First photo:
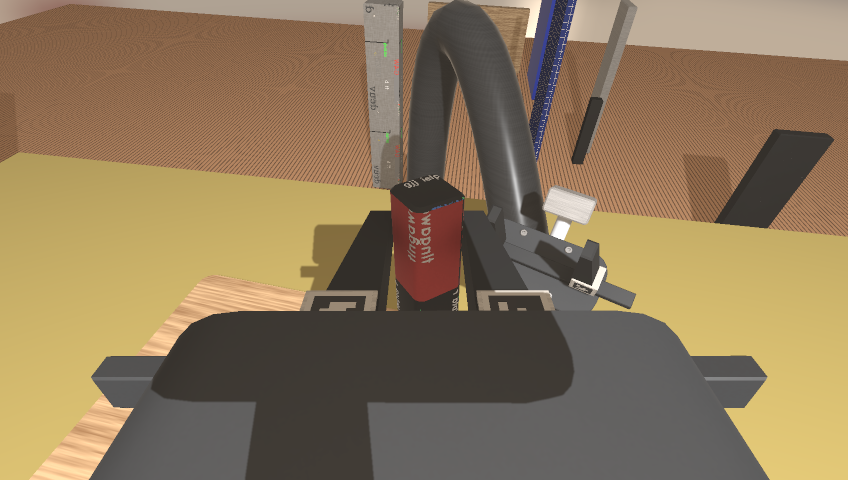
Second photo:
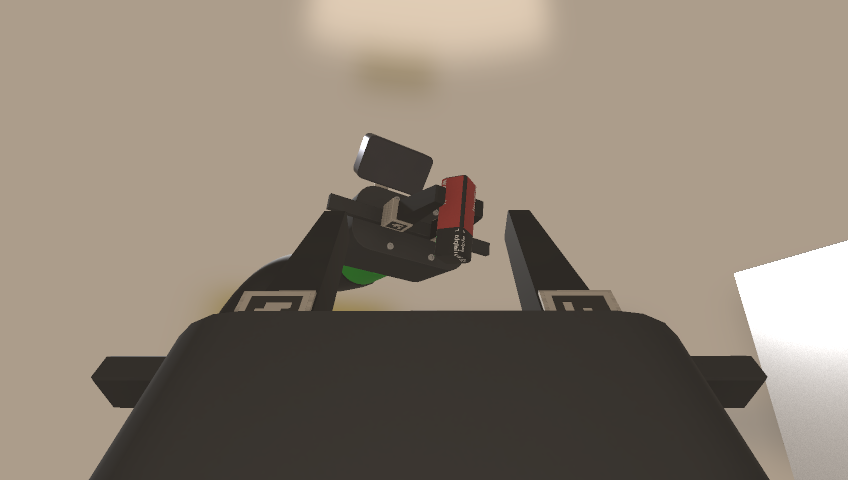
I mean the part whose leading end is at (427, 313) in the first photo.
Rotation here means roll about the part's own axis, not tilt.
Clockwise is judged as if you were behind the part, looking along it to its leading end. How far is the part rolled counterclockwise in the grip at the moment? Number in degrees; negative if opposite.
32

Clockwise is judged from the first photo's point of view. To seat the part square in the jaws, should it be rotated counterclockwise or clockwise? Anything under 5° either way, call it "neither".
clockwise

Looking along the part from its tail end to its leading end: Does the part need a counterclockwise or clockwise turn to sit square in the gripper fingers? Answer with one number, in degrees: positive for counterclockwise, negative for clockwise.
-32
